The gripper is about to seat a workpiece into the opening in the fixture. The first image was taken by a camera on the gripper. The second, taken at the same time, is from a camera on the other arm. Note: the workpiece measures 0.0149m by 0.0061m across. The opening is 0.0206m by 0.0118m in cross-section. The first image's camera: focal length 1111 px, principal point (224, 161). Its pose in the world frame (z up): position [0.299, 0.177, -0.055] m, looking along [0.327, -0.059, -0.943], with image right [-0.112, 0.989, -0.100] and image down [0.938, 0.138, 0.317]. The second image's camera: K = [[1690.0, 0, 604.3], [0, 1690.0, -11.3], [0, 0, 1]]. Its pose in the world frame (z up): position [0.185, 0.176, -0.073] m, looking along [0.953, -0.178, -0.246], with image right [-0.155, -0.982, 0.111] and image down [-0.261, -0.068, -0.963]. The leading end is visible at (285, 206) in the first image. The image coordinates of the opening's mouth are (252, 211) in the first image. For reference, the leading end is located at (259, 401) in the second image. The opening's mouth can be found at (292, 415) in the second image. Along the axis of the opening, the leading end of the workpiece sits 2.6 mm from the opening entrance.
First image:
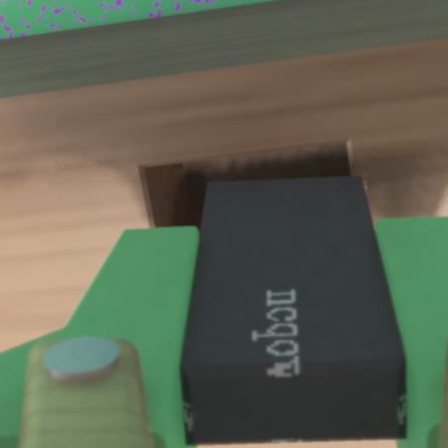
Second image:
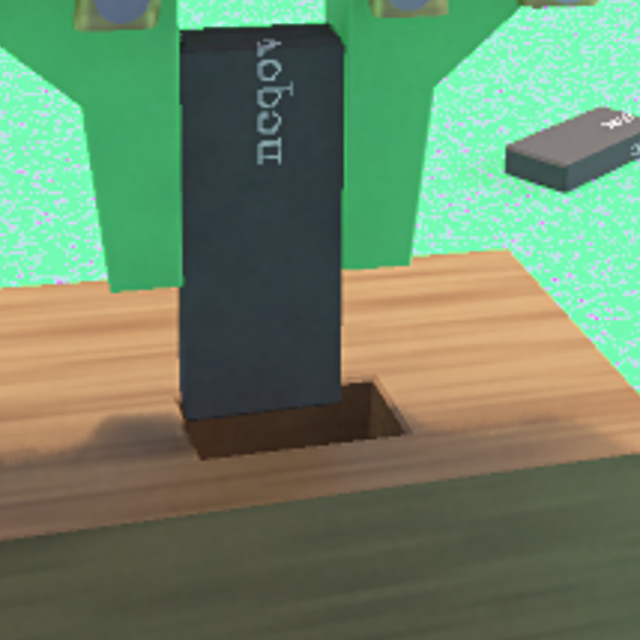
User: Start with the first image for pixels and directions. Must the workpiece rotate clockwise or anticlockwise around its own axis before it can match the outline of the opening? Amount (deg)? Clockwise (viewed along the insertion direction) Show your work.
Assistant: Across its leading end, its midline runs from (216, 208) to (354, 203)
Matched to the opening, that would run from (217, 215) to (354, 196)
So it's rolled about 6° clockwise
=> anticlockwise, 6°
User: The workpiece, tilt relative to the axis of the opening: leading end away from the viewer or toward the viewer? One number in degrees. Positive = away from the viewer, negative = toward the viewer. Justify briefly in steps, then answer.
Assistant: Leading end at (285, 206)
30 mm back along its center line: (291, 350)
If it were straight, that would be at (265, 352)
The difference has a component of 5.8 px toward the viewer
At about 12.26 px/mm, that's 5.8 / 12.26 = 0.5 mm
Its rear end leans asin(0.5 / 30) = 1° that way, so its leading end points away from the viewer
=> +1
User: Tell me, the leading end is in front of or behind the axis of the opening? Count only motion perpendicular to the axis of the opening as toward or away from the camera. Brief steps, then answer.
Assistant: The first image: leading end at (285, 206), opening at (252, 211)
The second image: leading end at (259, 401), opening at (292, 415)
Let g be the gap along the axis, d the offset away from the first image's camera, and s the offset to the right in the first image
s ≈ 3.2 mm
In the first image it looks -1.2 mm out along the axis: 0.37 g + 0.93 d - 0.04 s = -1.2
In the second image it looks 1.3 mm out along the axis: 0.87 g + 0.49 d + 0.01 s = 1.3
Solving: g = 2.7 mm, d = -2.2 mm
=> in front
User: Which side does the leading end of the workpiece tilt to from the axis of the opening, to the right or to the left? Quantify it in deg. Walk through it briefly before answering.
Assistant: Leading end at (285, 206)
30 mm back along its center line: (291, 350)
If it were straight, that would be at (265, 352)
The difference has a component of 25.5 px to the right
At about 13.78 px/mm, that's 25.5 / 13.78 = 1.9 mm
Its rear end leans asin(1.9 / 30) = 4° that way, so its leading end points to the left
=> left, 4°
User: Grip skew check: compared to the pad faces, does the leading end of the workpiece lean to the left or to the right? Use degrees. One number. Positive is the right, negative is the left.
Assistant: 0
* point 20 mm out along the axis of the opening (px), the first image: (234, 296)
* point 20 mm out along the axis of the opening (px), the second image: (305, 230)
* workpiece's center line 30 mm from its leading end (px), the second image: (258, 114)
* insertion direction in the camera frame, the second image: [-0.11, 0.96, 0.25]
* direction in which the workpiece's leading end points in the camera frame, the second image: [-0.05, 0.96, 0.27]
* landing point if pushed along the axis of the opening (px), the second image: (258, 425)
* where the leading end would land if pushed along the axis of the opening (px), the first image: (286, 196)
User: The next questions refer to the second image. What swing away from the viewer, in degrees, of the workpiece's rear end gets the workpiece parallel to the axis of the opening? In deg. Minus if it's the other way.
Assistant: +1
